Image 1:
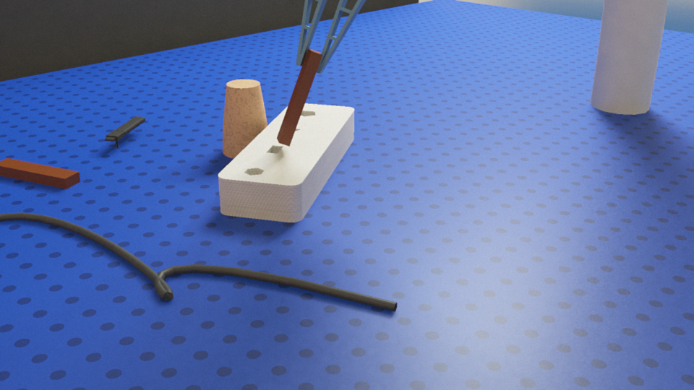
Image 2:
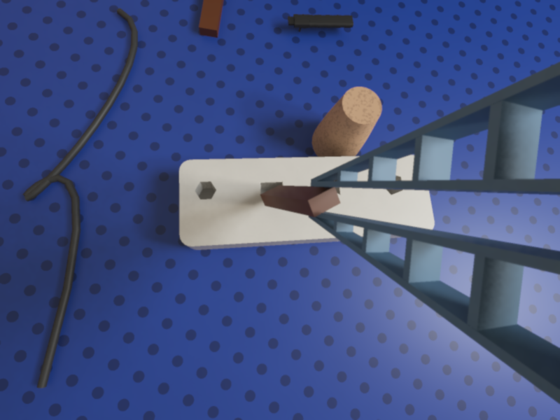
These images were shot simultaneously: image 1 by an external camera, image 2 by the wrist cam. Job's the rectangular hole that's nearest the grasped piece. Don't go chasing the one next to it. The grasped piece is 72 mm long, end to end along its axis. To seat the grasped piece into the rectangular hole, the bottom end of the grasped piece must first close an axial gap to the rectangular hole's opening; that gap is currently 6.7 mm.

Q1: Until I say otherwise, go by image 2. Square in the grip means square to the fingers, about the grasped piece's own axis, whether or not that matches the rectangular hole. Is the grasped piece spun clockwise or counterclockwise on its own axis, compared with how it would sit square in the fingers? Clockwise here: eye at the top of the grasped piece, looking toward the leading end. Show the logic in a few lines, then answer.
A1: Across its leading end, its midline runs from (269,189) to (274,201)
Square in the fingers, that would run from (272,189) to (271,201)
So it's rolled about 28° counterclockwise
So: Counterclockwise
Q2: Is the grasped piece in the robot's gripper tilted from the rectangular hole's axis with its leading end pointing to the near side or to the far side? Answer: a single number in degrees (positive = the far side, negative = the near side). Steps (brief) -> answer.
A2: Leading end at (272,195)
50 mm back along its center line: (303,199)
If it were straight, that would be at (281,171)
The difference has a component of 16.0 px to the near side
At about 1.78 px/mm, that's 16.0 / 1.78 = 9.0 mm
Its top leans asin(9.0 / 50) = 10° that way, so its leading end points to the far side
So: +10
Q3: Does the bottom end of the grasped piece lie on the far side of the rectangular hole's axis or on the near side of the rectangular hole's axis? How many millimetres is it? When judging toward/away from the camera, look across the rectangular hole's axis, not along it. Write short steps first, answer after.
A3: Image 2: leading end at (272,195), rectangular hole at (271,188)
Image 1: leading end at (282,142), rectangular hole at (274,149)
Let g be the gap along the axis, d the offset away from image 2's camera, and s the offset to the right in image 2
s ≈ 2.0 mm
In image 2 it looks -4.7 mm out along the axis: 0.3 g + 0.95 d - 0.01 s = -4.7
In image 1 it looks 5.1 mm out along the axis: 0.94 g + 0.24 d + 0.26 s = 5.1
Solving: g = 6.7 mm, d = -7.0 mm
So: Near side, 7.0 mm
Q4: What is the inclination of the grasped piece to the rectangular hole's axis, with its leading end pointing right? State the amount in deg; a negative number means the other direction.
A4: -19
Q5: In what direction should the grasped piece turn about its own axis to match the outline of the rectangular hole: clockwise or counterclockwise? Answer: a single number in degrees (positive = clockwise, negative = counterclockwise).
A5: +24
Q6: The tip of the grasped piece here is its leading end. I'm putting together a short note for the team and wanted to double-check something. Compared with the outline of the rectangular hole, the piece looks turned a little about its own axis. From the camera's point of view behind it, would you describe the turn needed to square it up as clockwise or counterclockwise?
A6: Clockwise
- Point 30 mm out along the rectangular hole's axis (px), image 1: (273,111)
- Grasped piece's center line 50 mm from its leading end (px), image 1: (305,80)
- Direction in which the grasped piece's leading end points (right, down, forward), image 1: [-0.35, 0.91, 0.24]
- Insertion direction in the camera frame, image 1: [-0.01, 0.91, 0.41]
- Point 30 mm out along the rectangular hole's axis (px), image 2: (276,174)
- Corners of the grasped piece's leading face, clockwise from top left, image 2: (259,194), (279,185), (283,196), (264,205)
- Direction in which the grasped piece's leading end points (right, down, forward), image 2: [-0.36, -0.08, 0.93]
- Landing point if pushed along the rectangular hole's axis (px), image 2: (271,197)
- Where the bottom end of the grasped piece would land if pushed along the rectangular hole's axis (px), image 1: (283,150)
